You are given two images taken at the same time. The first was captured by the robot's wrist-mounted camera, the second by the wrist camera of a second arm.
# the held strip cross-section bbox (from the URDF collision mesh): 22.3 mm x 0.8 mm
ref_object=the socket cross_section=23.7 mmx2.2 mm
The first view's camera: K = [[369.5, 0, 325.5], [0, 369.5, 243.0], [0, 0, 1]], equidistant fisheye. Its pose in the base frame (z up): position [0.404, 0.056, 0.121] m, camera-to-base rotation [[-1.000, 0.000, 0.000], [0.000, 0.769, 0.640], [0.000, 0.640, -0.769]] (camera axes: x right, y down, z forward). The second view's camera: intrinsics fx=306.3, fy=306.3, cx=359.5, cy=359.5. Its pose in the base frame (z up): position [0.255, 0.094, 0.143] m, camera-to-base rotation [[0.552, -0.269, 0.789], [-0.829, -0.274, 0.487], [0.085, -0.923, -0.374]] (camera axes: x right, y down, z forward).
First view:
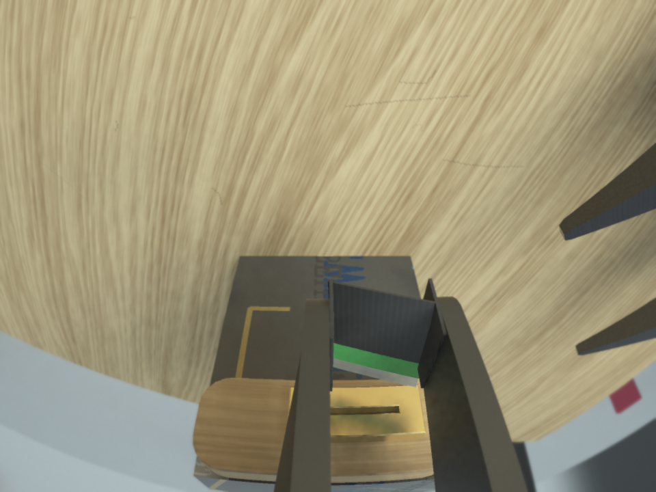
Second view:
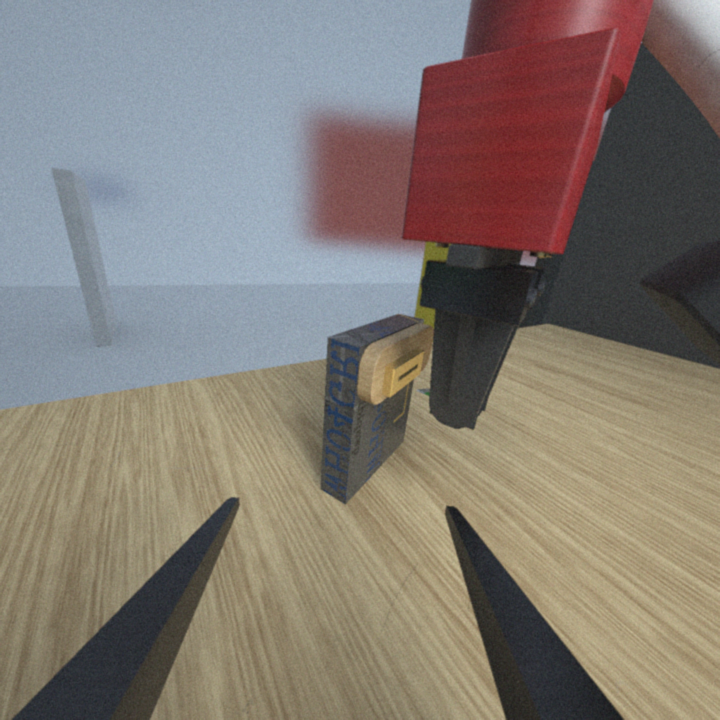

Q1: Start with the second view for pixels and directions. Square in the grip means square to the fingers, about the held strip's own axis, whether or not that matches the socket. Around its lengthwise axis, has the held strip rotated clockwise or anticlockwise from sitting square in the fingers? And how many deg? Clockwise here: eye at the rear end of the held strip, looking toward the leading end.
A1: 21° clockwise

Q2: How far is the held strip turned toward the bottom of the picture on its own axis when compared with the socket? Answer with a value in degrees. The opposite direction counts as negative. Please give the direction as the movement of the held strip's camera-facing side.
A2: -21

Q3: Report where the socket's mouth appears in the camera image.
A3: (408, 372)

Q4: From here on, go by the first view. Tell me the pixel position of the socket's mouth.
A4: (356, 410)

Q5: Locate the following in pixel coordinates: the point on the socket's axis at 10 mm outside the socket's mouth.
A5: (359, 394)

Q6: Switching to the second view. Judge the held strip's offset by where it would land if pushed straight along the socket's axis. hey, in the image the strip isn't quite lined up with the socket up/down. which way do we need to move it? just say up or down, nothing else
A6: up

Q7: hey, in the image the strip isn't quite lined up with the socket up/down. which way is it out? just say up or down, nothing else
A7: down

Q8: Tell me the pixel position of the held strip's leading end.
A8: (422, 389)

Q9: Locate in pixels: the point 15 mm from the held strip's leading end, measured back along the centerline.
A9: (450, 401)

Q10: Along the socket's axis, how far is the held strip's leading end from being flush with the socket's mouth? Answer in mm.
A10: 10.4 mm

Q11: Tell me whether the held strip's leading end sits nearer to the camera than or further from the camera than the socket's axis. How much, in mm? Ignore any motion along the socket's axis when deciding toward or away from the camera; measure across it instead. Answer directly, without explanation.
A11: 1.5 mm nearer

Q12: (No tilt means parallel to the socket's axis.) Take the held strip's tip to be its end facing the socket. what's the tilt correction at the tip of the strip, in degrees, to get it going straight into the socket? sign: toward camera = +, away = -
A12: -5°

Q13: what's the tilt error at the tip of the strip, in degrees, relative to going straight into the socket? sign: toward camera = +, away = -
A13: +5°

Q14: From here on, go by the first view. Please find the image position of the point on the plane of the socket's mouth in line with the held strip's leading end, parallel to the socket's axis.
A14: (370, 394)

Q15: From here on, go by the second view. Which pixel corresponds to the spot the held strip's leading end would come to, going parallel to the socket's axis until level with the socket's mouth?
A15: (403, 383)

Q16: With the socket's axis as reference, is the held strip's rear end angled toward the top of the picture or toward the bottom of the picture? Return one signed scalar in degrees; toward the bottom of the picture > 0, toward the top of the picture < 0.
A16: 3

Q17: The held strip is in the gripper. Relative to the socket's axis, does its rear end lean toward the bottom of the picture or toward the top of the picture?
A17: down

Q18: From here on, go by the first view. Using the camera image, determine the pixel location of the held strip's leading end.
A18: (374, 376)

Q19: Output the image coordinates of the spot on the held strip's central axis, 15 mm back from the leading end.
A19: (377, 339)

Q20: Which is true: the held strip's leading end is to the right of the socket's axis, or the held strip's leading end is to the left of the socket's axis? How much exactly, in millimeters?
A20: 2.9 mm right

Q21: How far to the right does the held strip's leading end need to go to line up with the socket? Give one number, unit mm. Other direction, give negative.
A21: -2.9

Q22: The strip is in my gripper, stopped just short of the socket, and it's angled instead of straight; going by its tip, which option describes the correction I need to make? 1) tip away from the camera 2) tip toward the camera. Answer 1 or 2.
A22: 1
